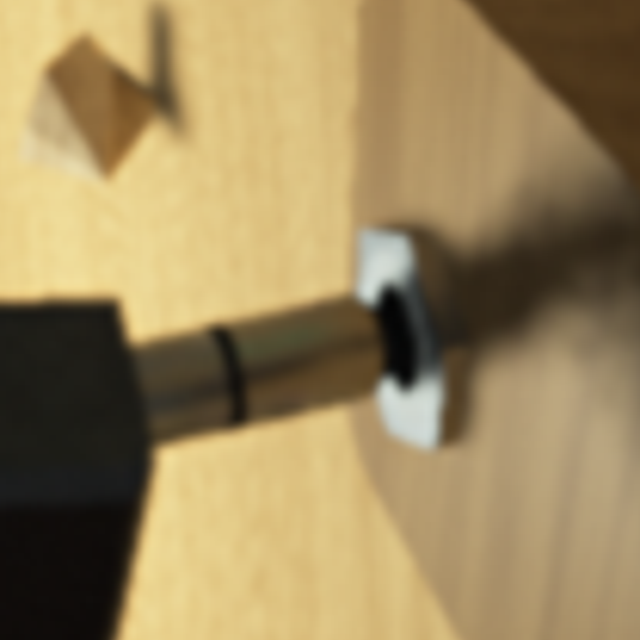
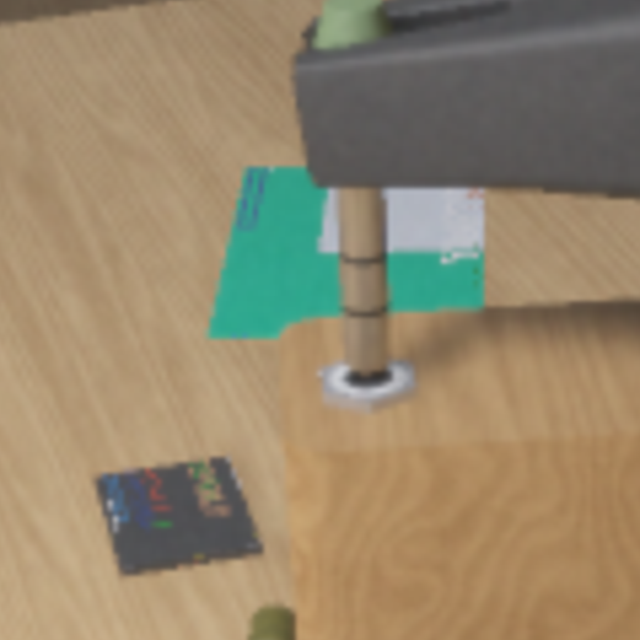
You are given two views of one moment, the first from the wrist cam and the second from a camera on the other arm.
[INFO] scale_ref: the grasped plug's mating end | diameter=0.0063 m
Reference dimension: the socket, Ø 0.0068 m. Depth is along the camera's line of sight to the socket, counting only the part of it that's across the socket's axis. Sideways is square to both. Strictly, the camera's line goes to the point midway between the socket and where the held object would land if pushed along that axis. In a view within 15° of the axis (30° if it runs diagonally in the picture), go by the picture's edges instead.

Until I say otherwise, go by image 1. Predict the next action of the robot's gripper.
It's lined up and straight, so push it straight in.

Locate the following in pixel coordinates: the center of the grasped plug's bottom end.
(377, 340)

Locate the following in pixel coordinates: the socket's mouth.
(397, 338)

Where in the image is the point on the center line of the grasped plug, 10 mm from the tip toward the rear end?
(212, 380)

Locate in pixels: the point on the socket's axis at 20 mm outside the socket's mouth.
(62, 411)

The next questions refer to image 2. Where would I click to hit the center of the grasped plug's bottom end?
(367, 368)

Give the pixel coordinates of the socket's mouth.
(367, 377)

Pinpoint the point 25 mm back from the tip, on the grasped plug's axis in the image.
(360, 194)

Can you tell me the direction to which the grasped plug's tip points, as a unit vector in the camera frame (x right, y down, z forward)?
[0.03, 0.84, 0.54]

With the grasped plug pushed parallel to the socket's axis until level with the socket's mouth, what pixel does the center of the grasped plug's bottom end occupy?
(368, 376)

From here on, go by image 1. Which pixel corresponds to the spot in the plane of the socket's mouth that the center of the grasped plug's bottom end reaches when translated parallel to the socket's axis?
(397, 335)
